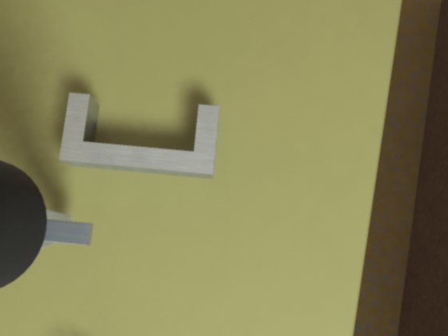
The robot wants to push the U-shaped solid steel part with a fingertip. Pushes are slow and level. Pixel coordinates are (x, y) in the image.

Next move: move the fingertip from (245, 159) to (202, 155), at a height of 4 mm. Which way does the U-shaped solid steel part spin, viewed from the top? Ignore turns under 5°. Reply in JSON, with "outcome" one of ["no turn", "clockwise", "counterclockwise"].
{"outcome": "no turn"}
